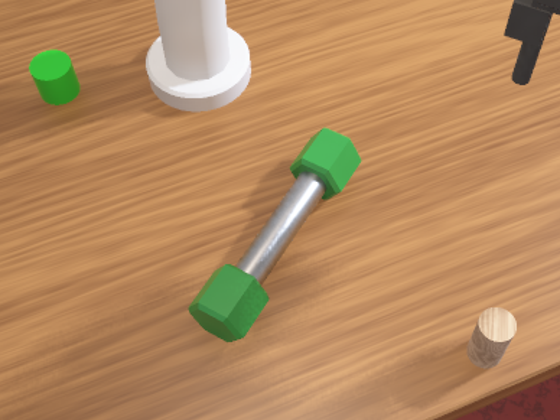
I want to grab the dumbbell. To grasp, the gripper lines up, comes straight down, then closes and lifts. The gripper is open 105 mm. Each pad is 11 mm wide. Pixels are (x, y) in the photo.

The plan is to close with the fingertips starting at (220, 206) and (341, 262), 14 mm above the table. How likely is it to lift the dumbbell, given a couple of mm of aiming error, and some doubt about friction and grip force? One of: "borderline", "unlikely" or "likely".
likely
